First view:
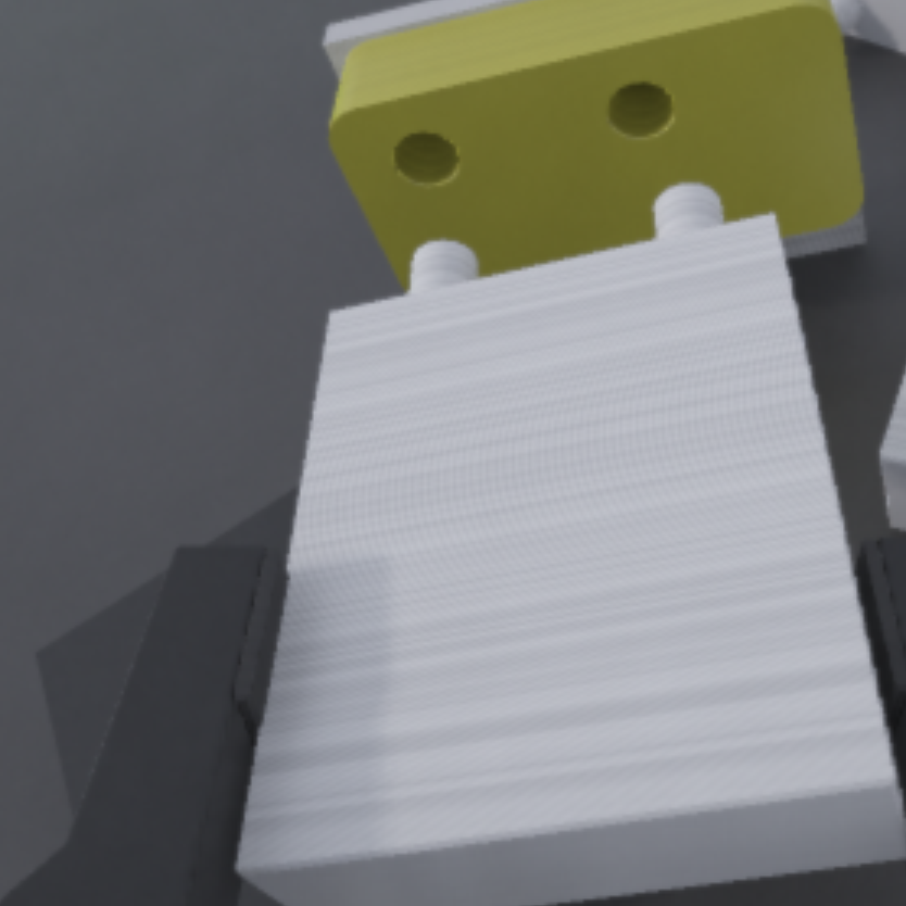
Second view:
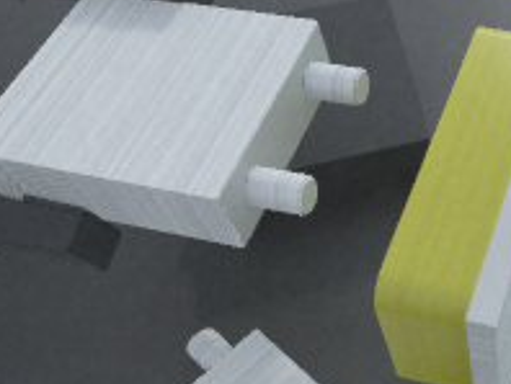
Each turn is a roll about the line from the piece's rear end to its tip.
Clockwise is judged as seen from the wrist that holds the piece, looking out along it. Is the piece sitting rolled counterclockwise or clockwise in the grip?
counterclockwise
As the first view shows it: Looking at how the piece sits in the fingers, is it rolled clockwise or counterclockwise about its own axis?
counterclockwise
